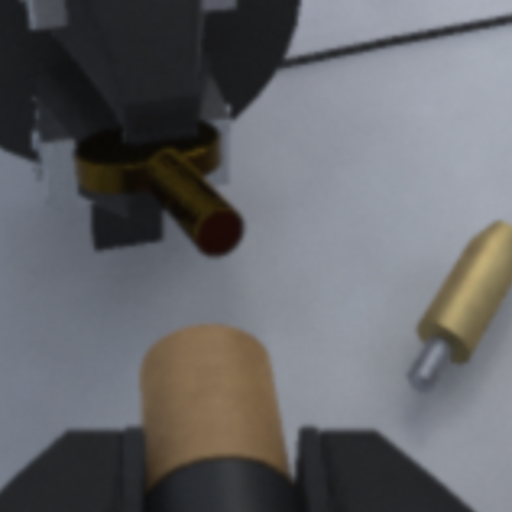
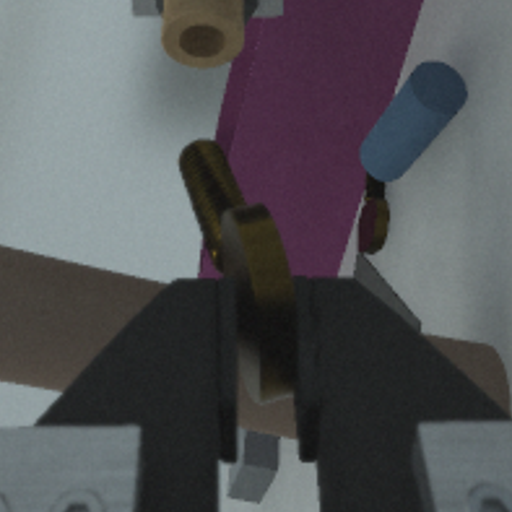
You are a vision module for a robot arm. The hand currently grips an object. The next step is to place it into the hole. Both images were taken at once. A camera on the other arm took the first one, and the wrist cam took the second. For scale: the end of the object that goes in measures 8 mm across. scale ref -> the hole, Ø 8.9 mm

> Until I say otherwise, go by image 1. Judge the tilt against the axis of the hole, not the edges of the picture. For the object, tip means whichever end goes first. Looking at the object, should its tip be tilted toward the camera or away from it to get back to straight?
away
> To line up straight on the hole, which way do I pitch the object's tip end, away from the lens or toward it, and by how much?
Away from the lens, 14°
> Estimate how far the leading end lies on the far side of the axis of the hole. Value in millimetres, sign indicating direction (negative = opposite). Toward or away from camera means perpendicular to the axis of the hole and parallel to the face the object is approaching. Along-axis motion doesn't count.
0.5
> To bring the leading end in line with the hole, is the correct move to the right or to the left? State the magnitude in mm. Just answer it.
4.1 mm left
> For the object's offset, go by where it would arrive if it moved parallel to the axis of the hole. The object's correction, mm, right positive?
-4.1 mm
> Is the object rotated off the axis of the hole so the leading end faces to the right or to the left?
Right
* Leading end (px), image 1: (220, 233)
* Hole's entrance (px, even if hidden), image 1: (205, 368)
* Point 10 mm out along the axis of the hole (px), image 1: (198, 304)
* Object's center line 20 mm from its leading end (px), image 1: (171, 179)
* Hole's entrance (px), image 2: (202, 41)
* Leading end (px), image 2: (200, 157)
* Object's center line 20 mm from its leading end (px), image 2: (232, 240)
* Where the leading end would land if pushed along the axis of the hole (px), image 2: (203, 56)
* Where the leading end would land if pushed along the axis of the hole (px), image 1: (239, 366)
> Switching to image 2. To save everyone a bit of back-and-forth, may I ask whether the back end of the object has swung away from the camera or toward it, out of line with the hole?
Toward
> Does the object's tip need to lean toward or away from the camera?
It needs to lean toward the camera.
